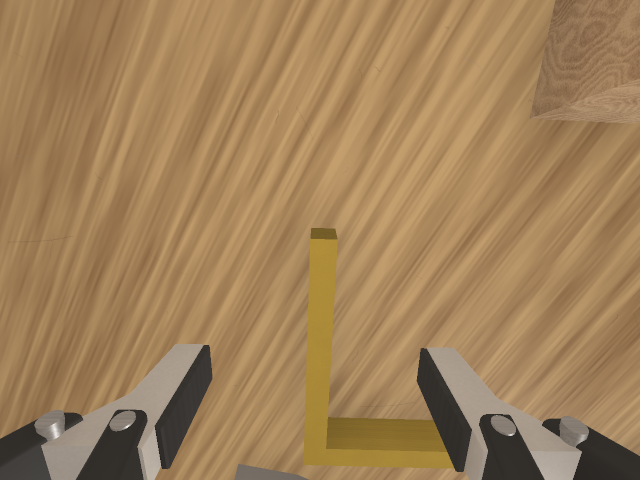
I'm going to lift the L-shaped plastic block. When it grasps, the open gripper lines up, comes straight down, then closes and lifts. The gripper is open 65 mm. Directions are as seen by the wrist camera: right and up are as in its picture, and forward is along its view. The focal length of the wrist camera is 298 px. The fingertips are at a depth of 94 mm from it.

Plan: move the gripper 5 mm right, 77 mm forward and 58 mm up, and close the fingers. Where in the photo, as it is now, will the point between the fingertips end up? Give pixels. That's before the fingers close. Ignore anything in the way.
[326, 206]

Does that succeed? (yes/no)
no

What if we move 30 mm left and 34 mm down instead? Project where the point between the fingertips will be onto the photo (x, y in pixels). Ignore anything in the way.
[220, 470]

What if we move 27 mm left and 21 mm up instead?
[227, 295]
